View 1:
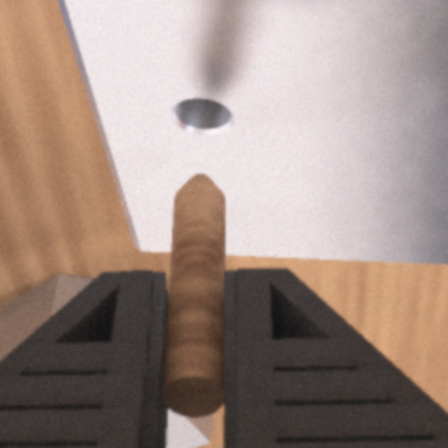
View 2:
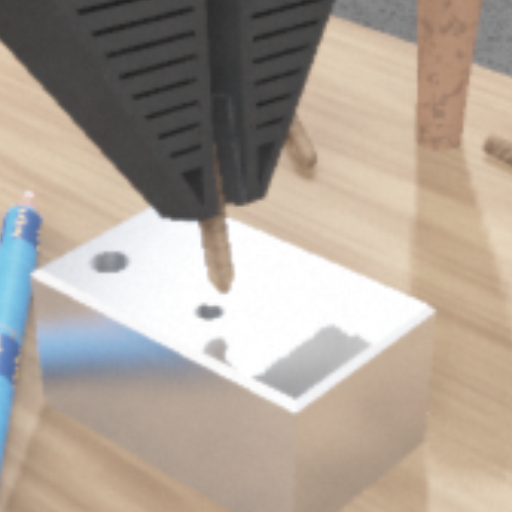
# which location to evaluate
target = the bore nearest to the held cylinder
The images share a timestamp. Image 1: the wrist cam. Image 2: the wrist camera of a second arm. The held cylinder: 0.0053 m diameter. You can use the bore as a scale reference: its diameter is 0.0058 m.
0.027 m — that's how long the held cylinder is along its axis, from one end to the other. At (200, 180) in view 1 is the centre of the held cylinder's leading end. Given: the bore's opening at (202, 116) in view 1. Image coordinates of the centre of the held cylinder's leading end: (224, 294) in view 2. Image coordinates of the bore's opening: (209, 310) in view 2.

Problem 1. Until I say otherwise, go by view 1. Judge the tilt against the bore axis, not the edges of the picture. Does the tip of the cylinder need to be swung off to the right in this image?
Yes.
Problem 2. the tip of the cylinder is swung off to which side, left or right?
left
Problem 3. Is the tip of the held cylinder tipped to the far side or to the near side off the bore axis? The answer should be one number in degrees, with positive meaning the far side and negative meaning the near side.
18
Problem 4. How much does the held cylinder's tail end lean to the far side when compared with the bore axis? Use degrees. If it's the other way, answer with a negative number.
-18
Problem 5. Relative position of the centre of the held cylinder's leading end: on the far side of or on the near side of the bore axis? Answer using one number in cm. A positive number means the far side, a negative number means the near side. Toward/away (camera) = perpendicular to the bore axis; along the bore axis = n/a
0.4
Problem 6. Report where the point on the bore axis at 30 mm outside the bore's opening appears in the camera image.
(164, 398)
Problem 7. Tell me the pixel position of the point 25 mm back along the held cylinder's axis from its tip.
(194, 373)
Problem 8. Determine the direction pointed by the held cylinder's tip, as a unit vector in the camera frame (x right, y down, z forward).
[0.01, -0.55, 0.84]
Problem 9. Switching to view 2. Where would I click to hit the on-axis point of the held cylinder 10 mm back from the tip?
(215, 241)
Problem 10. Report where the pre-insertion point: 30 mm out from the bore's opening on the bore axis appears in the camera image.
(206, 168)
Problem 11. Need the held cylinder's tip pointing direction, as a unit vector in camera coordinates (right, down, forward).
[0.16, 0.94, 0.32]
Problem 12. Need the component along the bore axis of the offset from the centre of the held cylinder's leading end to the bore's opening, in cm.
0.5 cm
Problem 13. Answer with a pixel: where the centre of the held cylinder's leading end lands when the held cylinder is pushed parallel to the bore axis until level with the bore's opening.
(224, 318)
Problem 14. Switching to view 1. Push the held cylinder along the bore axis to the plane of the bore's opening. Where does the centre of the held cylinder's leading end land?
(206, 137)
